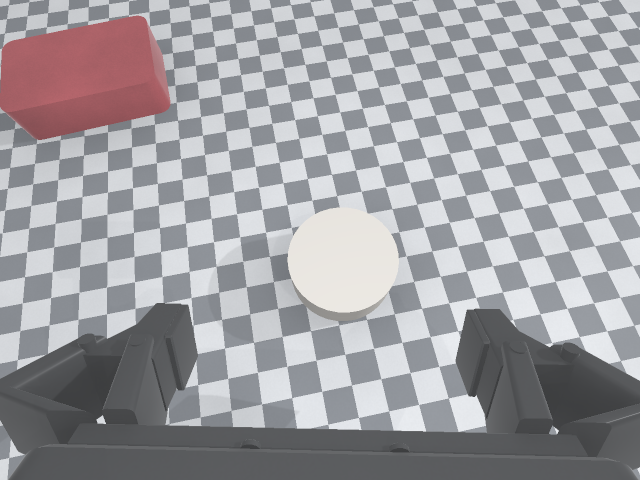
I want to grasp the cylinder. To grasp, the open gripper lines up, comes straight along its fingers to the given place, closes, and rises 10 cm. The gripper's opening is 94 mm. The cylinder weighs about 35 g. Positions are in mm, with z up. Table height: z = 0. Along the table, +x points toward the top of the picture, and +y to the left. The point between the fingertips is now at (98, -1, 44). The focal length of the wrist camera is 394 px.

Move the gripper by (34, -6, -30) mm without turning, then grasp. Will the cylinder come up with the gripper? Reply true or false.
true

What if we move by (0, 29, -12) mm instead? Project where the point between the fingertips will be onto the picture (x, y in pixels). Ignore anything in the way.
(249, 338)

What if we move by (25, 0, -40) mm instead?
(325, 292)

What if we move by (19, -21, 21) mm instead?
(390, 262)

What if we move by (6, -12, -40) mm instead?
(352, 332)
